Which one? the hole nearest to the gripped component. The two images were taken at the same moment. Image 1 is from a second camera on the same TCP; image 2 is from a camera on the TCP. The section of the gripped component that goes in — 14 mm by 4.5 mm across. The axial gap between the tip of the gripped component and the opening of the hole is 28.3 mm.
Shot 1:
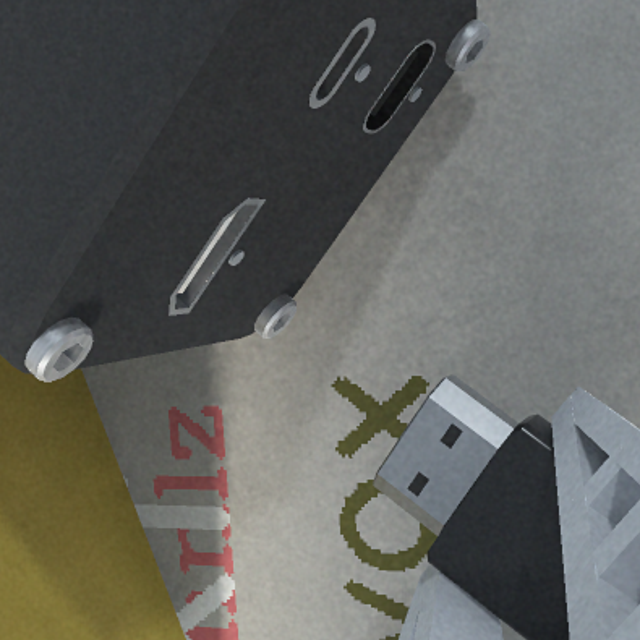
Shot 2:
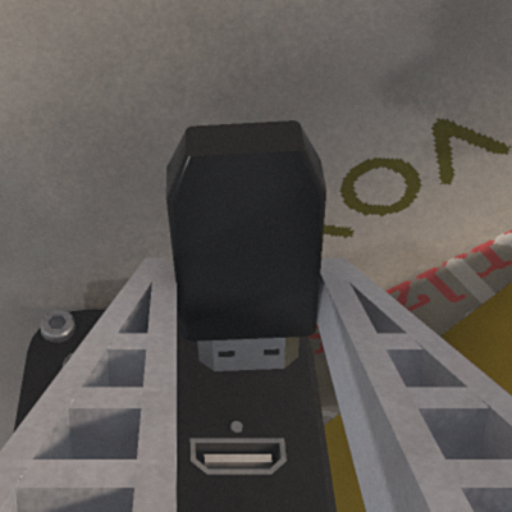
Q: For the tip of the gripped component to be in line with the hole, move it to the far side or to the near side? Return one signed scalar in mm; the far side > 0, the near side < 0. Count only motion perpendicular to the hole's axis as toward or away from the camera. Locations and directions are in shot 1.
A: 0.0

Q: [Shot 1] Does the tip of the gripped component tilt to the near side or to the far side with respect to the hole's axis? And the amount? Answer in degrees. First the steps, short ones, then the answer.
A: If it were straight, the gripped component would be seen about 82° from end-on
It's seen about 80° from end-on
Its rear end leans 82 - 80 = 2° to the near side, so its tip points to the far side
Answer: Far side, 2°

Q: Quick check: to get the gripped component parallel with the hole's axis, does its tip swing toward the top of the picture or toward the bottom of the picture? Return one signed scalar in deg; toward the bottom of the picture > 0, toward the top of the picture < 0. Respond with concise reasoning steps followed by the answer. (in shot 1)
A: Tip at (408, 430)
10 mm back along its center line: (486, 490)
If it were straight, that would be at (482, 495)
The difference has a component of 6.6 px toward the top of the picture
At about 9.97 px/mm, that's 6.6 / 9.97 = 0.7 mm
Its rear end leans asin(0.7 / 10) = 4° that way, so its tip points toward the bottom of the picture
Answer: -4

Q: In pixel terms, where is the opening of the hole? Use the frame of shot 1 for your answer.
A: (211, 257)

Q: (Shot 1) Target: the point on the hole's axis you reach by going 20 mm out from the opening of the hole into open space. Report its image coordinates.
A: (348, 378)

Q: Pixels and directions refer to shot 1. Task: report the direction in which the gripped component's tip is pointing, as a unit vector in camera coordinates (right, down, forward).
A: [-0.79, -0.59, 0.19]

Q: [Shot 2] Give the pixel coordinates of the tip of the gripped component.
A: (248, 357)

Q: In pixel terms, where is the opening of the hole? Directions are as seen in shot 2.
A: (238, 455)

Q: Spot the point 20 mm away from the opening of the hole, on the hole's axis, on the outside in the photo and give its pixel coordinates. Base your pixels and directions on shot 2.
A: (244, 389)

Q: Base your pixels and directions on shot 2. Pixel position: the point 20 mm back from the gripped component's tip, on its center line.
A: (246, 264)

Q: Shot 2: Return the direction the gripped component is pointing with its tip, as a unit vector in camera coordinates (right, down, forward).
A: [0.07, 0.74, 0.67]

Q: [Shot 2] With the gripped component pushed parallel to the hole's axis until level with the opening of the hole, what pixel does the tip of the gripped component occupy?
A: (238, 455)

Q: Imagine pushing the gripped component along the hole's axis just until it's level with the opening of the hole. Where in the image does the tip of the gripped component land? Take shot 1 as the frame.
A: (211, 257)
